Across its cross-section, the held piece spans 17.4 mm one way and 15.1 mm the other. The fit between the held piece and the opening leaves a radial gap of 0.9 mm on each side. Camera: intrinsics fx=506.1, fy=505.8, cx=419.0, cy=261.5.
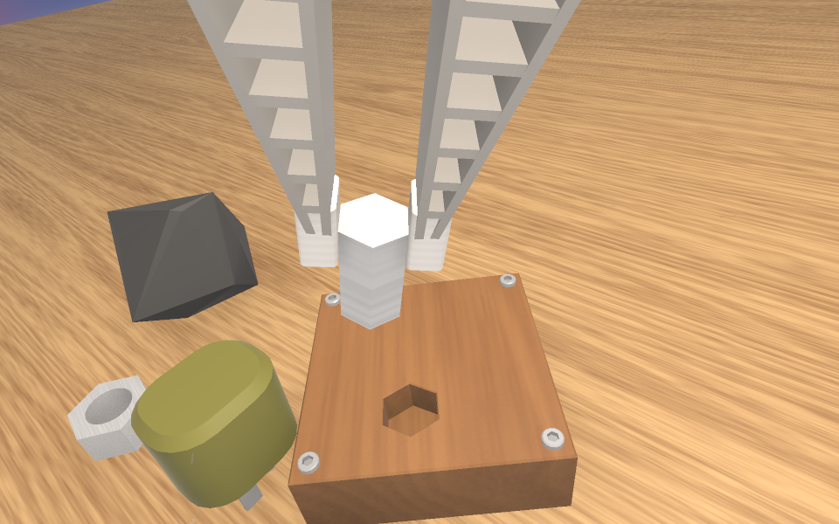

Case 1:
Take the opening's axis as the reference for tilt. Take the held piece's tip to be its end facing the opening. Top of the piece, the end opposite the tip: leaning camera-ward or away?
Camera-ward
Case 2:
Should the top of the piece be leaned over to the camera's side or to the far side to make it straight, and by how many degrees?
To the far side, 13.3 degrees.
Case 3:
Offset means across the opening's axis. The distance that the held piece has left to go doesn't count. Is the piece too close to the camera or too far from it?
Too far
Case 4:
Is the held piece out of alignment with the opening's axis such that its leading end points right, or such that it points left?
Left
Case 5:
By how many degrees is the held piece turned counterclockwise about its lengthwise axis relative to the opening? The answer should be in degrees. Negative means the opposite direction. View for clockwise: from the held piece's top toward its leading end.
-0.3
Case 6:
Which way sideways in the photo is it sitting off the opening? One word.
left
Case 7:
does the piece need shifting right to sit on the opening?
yes
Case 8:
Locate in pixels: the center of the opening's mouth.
(409, 408)
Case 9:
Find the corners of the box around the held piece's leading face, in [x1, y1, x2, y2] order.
[341, 278, 399, 328]
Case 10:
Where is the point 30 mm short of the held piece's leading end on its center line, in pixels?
(373, 219)
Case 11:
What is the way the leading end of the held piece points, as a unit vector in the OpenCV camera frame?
[-0.09, 0.67, 0.74]
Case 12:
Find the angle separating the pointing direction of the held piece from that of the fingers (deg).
0.0°
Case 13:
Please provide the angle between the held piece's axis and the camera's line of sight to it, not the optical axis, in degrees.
37.2°
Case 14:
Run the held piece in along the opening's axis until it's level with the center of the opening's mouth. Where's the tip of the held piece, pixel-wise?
(393, 401)
